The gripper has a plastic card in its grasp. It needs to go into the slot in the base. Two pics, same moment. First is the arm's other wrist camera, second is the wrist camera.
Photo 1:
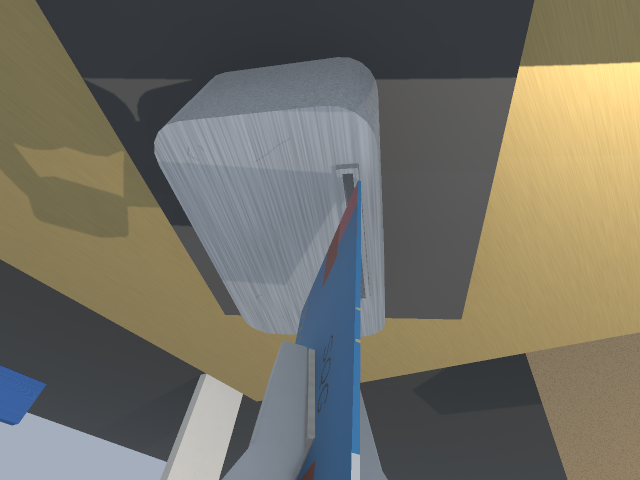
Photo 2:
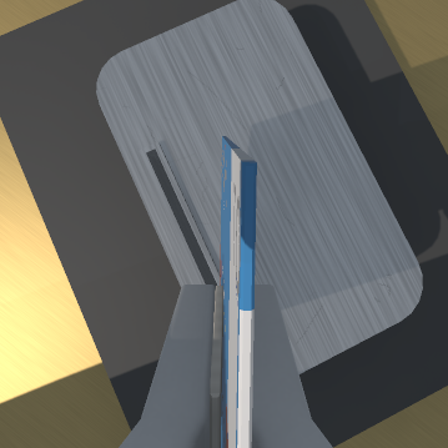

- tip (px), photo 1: [327, 254]
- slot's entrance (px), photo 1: [356, 246]
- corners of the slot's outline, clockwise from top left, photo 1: [342, 174], [352, 173], [365, 298], [358, 298]
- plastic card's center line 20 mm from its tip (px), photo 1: [320, 299]
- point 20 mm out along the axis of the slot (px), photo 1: [352, 296]
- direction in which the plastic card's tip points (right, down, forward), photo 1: [0.10, -0.55, 0.83]
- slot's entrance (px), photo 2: [191, 240]
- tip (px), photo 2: [222, 236]
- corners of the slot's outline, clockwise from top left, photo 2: [145, 152], [155, 148], [239, 332], [229, 336]
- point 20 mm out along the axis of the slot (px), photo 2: [183, 247]
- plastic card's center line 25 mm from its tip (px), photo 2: [224, 267]
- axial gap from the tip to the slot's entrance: 5.8 mm
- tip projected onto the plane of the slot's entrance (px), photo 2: [222, 235]
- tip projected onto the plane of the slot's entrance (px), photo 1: [329, 242]

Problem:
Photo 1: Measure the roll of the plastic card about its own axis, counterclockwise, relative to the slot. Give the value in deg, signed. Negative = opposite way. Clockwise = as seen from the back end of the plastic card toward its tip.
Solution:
-26.1

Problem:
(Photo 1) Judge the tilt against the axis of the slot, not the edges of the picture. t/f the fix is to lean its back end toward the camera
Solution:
false
